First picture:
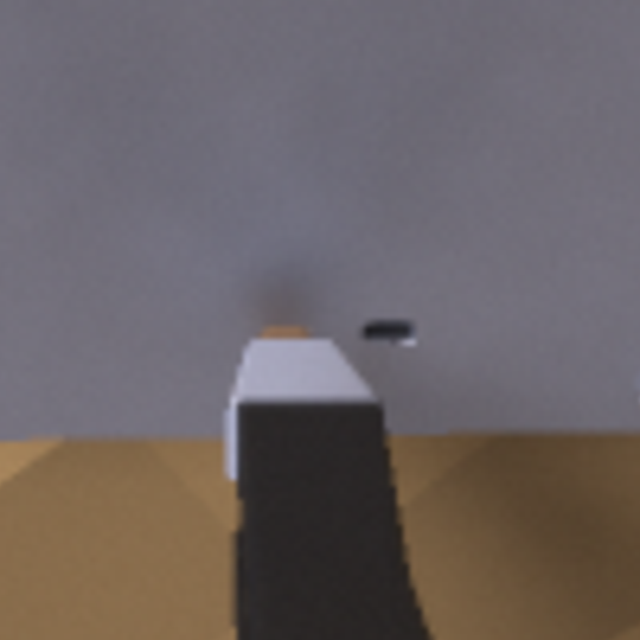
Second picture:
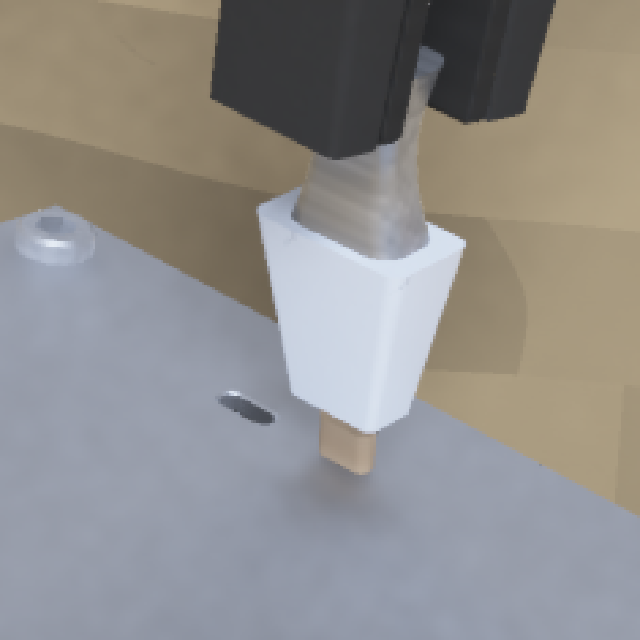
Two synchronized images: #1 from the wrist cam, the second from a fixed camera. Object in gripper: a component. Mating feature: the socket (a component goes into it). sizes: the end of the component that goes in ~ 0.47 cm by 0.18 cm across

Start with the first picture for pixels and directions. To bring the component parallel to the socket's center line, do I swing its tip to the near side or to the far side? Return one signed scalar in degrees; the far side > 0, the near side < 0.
-5
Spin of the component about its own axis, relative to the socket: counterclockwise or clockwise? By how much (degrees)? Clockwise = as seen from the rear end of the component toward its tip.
0°
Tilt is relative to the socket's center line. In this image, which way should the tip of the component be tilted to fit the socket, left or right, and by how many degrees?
Right, 2 degrees
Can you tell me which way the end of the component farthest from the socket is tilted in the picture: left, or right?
Right
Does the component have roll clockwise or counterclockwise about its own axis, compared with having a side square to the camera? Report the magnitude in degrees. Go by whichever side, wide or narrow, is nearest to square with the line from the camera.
Unclear from this view: somewhere between 30° clockwise and 6° counterclockwise. A closer look or another angle would help.
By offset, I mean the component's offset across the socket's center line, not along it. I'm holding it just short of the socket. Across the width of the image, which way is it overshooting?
To the left.
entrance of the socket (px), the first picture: [389, 332]
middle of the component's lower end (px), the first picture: [284, 335]
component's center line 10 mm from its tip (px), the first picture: [295, 389]
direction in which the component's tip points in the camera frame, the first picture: [-0.03, -0.50, 0.87]
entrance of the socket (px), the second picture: [247, 407]
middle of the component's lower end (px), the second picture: [346, 459]
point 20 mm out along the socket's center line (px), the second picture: [279, 157]
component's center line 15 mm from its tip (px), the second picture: [357, 276]
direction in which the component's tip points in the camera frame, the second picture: [-0.05, 0.81, 0.59]
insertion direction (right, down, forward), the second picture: [-0.13, 0.83, 0.53]
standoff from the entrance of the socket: 0.0 cm
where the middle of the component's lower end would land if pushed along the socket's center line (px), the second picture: [345, 462]
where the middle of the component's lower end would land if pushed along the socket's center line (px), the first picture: [284, 334]
